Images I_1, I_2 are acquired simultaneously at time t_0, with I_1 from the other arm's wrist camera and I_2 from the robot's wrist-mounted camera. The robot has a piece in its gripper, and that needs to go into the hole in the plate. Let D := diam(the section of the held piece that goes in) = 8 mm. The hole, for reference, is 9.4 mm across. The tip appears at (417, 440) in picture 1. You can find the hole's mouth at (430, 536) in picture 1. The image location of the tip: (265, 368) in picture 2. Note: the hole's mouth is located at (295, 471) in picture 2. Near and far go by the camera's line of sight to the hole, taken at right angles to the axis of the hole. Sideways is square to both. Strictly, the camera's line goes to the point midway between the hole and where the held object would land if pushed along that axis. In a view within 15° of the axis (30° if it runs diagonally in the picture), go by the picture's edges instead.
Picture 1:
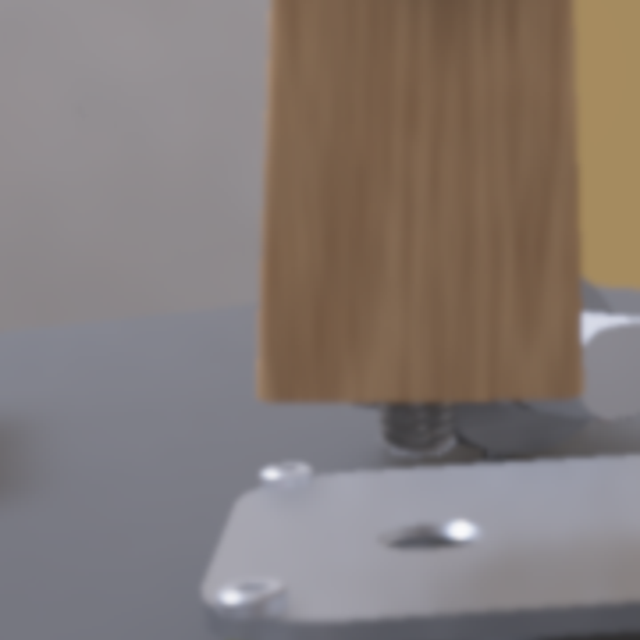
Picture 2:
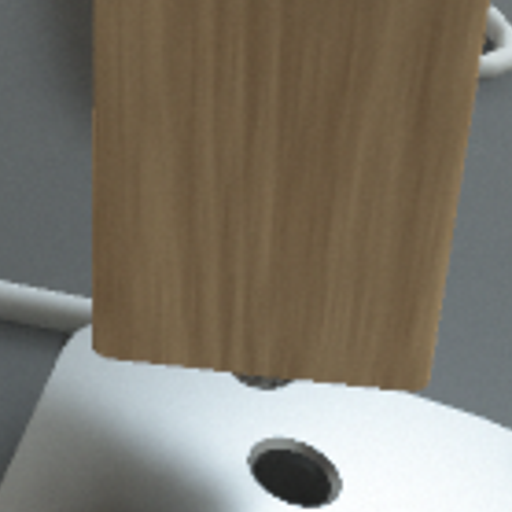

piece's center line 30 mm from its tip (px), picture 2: (288, 91)
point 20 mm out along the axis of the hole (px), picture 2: (363, 331)
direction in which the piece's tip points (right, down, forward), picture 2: [0.01, 0.73, 0.68]
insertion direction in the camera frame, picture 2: [-0.25, 0.70, 0.66]
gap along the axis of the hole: 11 mm
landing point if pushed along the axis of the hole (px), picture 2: (233, 445)
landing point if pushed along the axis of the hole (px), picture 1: (422, 553)
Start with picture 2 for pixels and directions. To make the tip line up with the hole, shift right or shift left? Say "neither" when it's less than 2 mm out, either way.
right
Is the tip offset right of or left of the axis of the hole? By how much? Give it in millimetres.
left, 8 mm
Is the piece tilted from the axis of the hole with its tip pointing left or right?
right
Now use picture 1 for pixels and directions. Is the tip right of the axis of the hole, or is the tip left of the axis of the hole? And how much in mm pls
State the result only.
left, 1 mm
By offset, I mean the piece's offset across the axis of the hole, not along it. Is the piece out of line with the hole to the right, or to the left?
left
